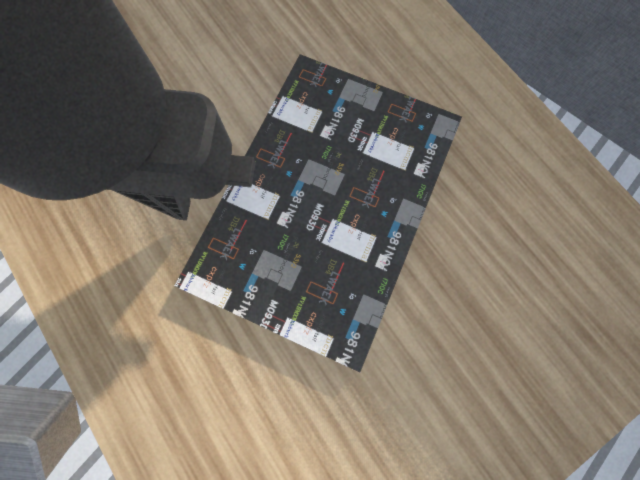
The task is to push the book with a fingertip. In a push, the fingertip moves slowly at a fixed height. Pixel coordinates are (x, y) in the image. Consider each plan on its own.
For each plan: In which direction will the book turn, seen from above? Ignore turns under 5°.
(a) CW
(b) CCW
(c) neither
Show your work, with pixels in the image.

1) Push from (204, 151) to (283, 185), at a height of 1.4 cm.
Center of mass: (326, 201)
Looking along the push, its line passes 0.2 cm right of the center of mass.
That leaves almost no lever to turn it.
Answer: c

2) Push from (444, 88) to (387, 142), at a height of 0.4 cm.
Center of mass: (326, 201)
Looking along the push, its line passes 0.3 cm right of the center of mass.
That leaves almost no lever to turn it.
Answer: c

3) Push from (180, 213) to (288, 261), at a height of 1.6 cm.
Center of mass: (326, 201)
Looking along the push, its line passes 5.5 cm right of the center of mass.
Pushing on the right turns it counterclockwise.
Answer: b

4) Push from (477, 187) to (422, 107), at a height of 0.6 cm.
Center of mass: (326, 201)
Looking along the push, its line passes 11.3 cm right of the center of mass.
Pushing on the right turns it counterclockwise.
Answer: b

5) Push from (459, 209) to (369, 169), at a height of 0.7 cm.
Center of mass: (326, 201)
Looking along the push, its line passes 4.1 cm right of the center of mass.
Pushing on the right turns it counterclockwise.
Answer: b
